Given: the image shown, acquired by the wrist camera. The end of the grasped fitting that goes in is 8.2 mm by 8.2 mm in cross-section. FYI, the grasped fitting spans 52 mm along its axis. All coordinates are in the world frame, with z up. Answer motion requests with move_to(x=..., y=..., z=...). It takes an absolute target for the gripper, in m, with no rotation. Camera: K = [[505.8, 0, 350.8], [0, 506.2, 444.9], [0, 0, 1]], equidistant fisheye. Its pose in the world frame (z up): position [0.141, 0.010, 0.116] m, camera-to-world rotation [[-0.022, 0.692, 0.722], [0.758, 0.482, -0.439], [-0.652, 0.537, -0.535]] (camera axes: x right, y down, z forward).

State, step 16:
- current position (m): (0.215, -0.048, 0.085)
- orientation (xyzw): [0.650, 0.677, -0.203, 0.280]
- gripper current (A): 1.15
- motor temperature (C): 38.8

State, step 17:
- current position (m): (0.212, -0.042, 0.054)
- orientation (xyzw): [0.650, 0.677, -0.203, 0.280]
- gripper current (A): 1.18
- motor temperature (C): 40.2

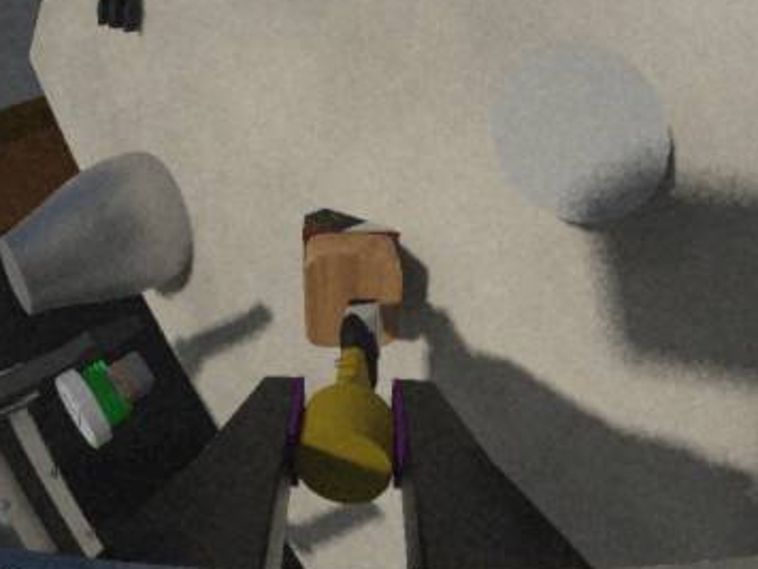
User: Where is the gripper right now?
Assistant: (0.212, -0.042, 0.054)
